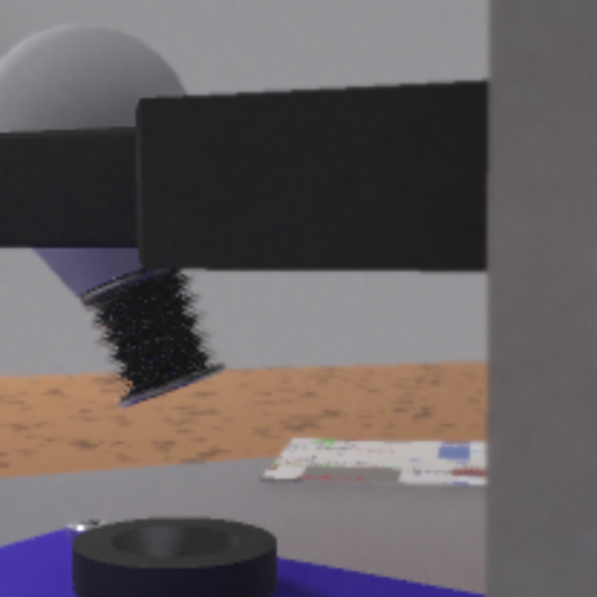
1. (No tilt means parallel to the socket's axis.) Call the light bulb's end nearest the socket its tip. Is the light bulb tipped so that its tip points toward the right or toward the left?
Its tip points toward the right.
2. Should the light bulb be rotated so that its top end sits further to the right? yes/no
yes
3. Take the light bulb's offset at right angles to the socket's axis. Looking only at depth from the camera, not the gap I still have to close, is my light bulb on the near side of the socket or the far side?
It's on the far side.
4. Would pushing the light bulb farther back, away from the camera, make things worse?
Yes
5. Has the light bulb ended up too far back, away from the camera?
Yes
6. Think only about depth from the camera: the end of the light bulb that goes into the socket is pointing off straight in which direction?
Toward the camera
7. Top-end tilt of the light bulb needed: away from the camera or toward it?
The top end needs tilting 7° toward the camera.
